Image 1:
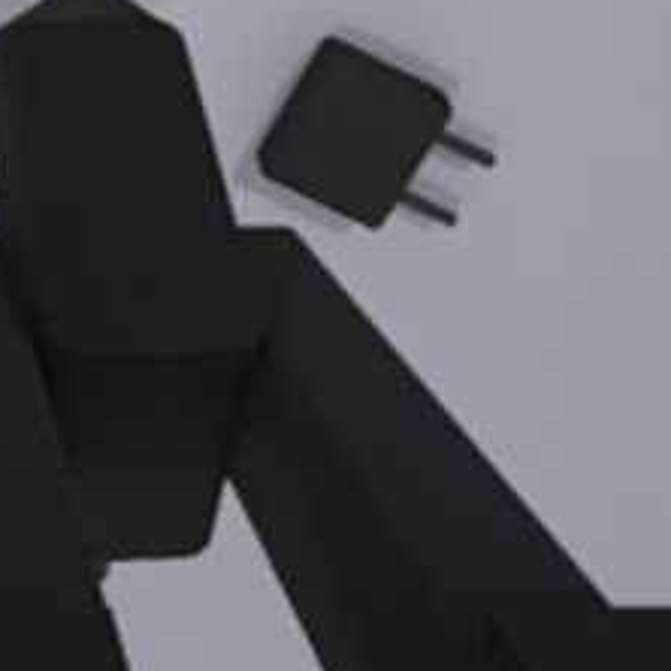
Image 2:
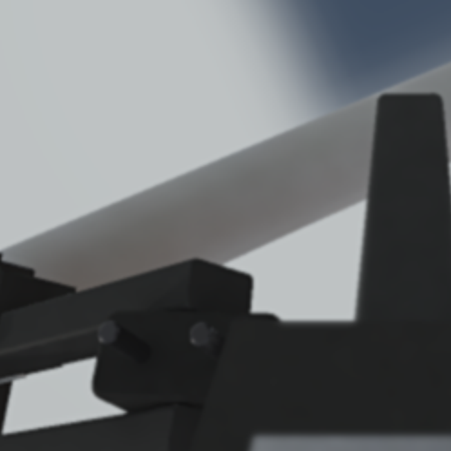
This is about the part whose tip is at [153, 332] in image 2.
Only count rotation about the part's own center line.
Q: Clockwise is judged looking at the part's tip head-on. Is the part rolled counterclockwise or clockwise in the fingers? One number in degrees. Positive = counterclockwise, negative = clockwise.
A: -2
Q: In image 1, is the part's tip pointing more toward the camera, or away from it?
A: Away
